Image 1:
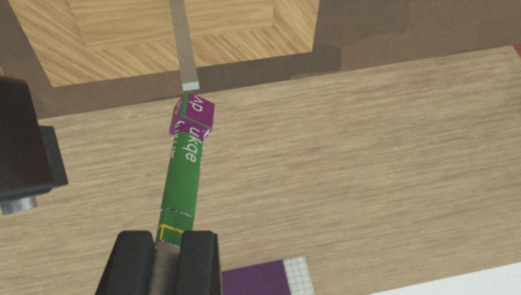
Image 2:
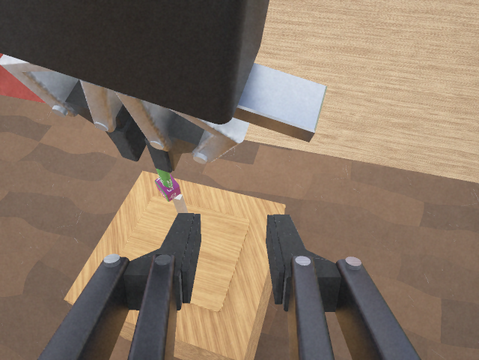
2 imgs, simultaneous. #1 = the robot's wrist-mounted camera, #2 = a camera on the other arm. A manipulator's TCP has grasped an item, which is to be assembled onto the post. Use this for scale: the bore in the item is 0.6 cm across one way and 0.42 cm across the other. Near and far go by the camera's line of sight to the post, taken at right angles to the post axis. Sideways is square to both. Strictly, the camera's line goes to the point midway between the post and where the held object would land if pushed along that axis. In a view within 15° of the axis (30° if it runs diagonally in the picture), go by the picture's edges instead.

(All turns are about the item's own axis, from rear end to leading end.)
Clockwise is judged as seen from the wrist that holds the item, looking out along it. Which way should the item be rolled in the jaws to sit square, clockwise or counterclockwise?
Counterclockwise
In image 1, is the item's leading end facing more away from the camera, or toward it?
Away
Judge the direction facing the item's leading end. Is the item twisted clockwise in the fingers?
No
